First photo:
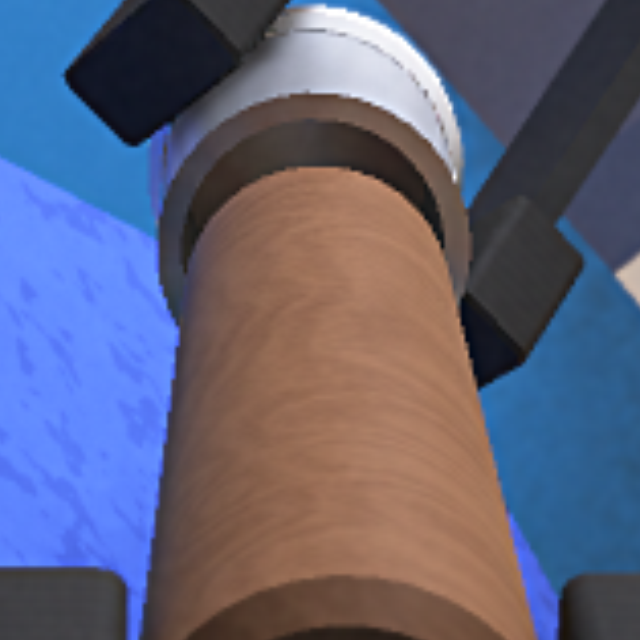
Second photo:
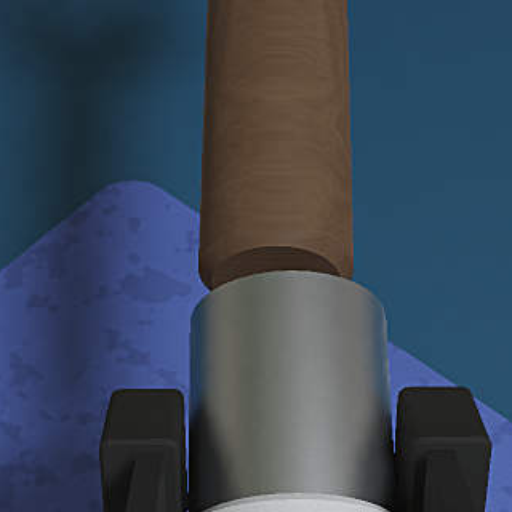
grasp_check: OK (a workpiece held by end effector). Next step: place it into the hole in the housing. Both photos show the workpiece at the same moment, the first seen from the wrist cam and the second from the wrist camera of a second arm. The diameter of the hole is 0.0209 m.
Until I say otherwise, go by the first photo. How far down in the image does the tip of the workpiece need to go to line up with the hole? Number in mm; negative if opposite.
-1.8
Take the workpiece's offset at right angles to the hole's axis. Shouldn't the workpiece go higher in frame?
Yes
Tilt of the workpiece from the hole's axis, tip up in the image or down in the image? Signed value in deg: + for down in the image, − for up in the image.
1
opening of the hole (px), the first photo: x=313, y=251
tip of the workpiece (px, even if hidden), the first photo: x=316, y=294
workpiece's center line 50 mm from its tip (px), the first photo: x=326, y=480
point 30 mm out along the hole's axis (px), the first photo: x=322, y=350
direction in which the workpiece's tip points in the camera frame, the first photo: [0.01, -0.38, 0.92]
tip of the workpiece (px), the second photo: x=275, y=282
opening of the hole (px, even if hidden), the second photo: x=287, y=324
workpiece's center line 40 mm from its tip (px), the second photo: x=276, y=44
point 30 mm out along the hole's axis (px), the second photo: x=283, y=134
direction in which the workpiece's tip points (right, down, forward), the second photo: [-0.02, 0.93, -0.38]
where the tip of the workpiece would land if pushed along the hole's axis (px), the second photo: x=276, y=328
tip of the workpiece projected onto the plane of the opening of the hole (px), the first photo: x=314, y=273
